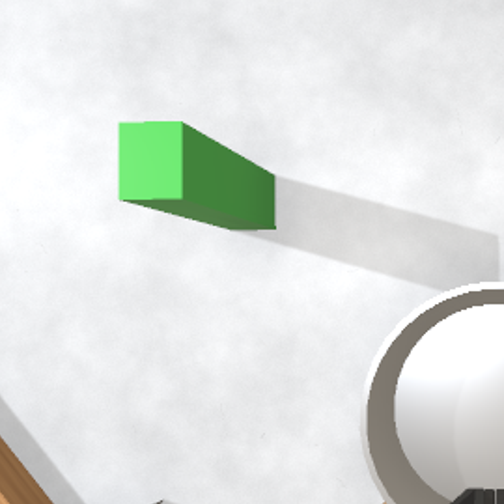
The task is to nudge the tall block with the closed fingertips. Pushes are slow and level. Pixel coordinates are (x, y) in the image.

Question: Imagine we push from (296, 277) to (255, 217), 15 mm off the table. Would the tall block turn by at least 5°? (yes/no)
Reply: no
